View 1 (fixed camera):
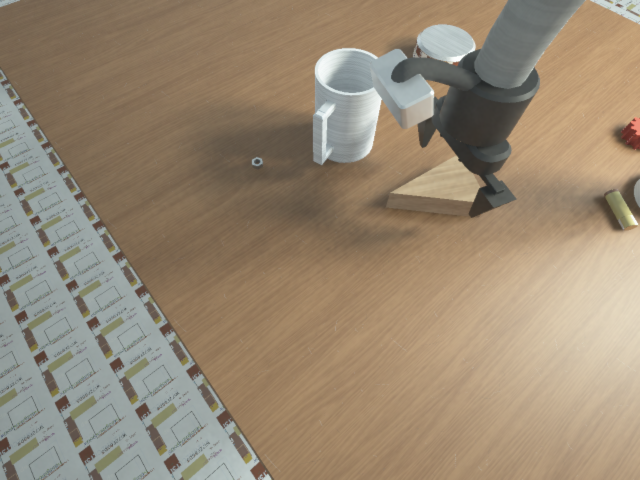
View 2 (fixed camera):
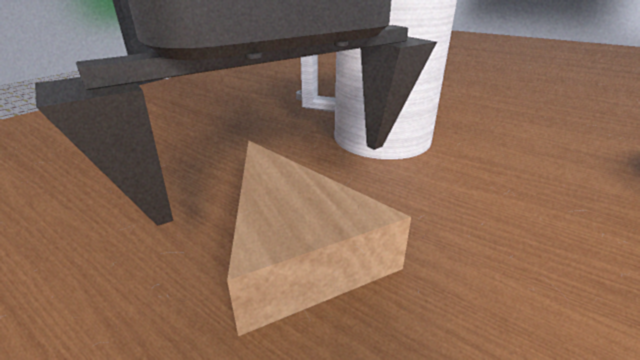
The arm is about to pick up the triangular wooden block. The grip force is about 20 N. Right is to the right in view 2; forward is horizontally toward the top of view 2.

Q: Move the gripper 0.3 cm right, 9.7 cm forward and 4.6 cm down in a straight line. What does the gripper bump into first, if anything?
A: The mug
